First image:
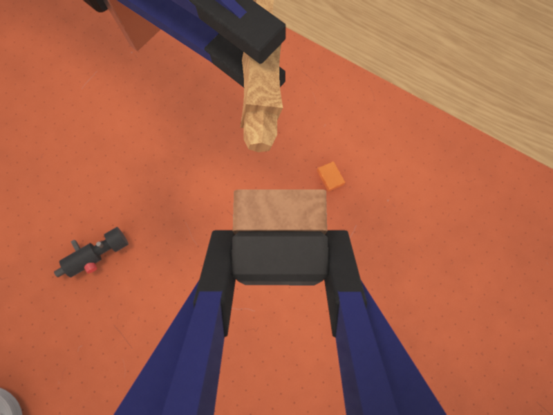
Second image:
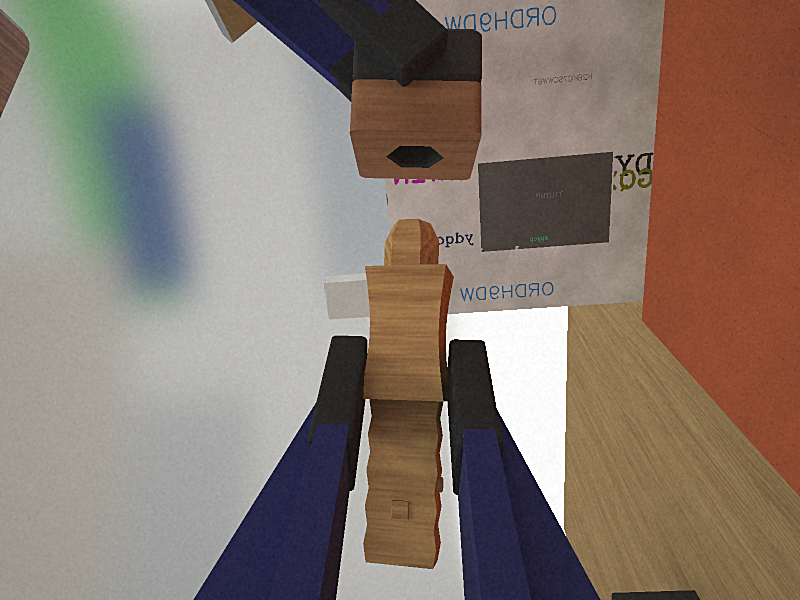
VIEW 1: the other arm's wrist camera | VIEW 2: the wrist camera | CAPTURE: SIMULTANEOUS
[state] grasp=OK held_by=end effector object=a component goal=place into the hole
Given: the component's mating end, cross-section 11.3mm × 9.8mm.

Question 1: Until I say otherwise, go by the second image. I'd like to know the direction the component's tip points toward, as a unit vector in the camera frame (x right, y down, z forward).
[0.03, -0.98, 0.17]

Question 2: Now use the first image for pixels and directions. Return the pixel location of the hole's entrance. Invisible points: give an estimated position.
(279, 202)

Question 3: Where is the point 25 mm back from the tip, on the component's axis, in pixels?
(260, 76)

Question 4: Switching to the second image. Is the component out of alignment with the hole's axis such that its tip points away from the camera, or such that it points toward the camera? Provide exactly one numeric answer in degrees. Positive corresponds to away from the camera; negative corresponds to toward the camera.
0

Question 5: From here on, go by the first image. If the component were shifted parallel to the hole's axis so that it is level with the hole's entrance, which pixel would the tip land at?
(259, 202)

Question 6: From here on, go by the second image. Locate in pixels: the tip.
(412, 224)

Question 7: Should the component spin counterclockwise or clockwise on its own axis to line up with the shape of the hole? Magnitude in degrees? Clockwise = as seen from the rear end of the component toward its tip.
12° clockwise

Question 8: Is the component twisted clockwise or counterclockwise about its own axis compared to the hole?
Counterclockwise

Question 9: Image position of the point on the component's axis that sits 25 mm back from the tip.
(408, 345)

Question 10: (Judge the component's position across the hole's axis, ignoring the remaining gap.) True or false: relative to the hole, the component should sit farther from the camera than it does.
True

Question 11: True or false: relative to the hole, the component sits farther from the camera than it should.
False

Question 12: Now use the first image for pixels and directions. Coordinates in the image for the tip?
(260, 147)

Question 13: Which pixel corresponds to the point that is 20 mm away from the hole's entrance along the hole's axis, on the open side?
(279, 140)

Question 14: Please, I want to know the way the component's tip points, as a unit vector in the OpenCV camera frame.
[0.00, 0.97, -0.24]

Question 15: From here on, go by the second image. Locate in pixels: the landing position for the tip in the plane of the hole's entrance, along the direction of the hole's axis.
(414, 144)

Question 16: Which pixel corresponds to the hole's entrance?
(415, 157)

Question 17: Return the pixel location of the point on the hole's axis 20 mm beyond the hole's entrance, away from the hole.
(412, 244)
